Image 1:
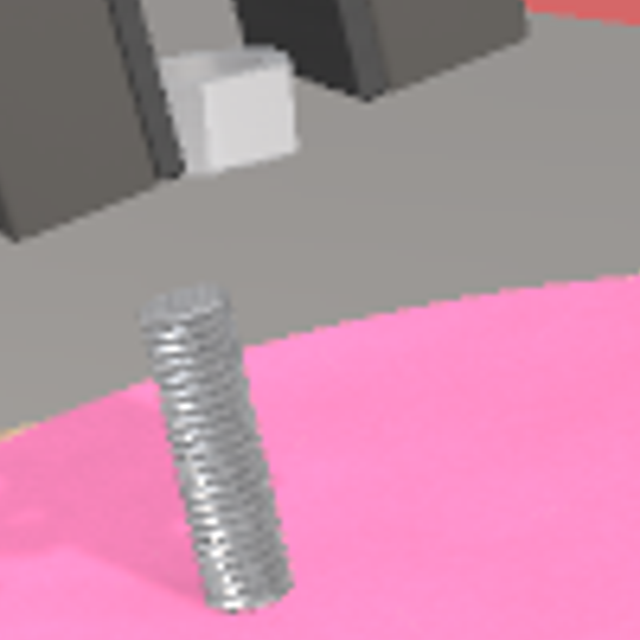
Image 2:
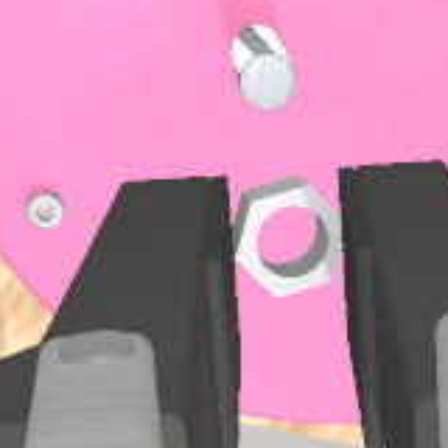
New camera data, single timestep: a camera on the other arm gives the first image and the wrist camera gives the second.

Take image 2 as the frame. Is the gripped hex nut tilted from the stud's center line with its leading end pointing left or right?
left
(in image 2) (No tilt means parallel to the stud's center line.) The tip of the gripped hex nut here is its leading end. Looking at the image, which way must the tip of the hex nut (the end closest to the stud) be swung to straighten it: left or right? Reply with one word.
right
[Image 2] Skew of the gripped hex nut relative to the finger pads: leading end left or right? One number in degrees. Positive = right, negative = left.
-10
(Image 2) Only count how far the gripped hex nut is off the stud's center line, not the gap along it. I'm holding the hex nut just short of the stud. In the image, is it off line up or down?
down
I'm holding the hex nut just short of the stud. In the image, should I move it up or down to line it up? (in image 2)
up
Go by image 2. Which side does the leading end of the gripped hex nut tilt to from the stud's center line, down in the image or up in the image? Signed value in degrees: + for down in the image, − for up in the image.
1
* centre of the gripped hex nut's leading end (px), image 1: [210, 157]
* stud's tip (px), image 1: [183, 301]
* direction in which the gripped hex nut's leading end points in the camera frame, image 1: [0.16, 0.91, 0.38]
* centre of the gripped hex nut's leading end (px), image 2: [281, 228]
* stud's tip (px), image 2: [267, 82]
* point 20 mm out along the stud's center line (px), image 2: [280, 121]
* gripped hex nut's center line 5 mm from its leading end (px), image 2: [292, 241]
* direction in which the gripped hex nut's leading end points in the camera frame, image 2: [-0.20, -0.27, 0.94]
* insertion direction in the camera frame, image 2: [-0.07, -0.29, 0.95]
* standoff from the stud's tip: 11.4 mm
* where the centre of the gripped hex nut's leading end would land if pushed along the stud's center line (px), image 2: [274, 199]
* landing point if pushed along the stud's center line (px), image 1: [252, 343]
